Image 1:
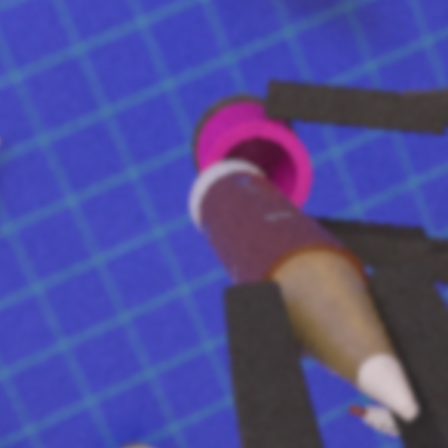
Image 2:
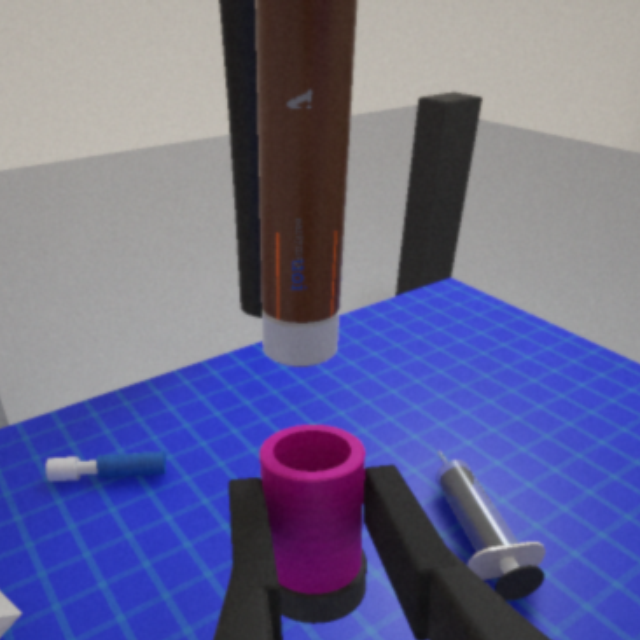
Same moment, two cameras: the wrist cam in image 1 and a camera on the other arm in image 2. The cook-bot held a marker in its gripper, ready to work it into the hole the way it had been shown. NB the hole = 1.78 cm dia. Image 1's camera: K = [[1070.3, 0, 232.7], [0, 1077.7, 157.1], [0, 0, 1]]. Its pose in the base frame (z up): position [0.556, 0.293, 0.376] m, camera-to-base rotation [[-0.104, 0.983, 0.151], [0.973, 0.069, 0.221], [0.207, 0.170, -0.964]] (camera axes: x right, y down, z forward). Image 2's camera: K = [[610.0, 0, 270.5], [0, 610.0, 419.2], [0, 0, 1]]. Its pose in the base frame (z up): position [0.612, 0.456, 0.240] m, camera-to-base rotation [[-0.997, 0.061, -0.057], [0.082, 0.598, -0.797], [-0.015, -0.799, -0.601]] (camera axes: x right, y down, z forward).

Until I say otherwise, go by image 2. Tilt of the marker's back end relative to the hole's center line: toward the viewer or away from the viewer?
Toward

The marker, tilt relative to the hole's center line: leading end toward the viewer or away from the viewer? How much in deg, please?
Away, 6°

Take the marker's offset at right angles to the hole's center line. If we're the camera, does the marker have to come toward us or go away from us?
toward us

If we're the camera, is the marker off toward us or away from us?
away from us

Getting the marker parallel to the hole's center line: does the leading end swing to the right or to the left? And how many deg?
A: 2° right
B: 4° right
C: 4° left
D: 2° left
A

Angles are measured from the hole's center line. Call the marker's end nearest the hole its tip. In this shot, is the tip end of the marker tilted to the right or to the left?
It's tilted to the left.

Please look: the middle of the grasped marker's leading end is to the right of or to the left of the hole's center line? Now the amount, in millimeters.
Left, 2.3 mm

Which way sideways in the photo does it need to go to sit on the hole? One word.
right

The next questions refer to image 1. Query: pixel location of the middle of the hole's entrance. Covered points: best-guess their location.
(257, 176)

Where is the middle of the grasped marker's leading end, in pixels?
(230, 201)

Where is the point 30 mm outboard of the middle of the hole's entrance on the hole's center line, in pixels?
(272, 207)

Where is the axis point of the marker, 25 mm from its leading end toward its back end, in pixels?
(254, 229)

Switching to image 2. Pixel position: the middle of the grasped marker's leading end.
(299, 350)

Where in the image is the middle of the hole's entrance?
(312, 449)

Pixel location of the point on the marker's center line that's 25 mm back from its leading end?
(302, 238)

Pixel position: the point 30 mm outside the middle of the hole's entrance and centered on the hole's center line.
(310, 324)

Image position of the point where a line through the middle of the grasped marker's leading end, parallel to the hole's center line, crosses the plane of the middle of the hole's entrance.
(301, 434)

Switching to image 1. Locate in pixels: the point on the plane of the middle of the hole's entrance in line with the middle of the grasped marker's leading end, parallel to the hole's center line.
(224, 180)

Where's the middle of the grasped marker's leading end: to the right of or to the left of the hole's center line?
Left

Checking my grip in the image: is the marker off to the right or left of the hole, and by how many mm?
Left, 7.4 mm
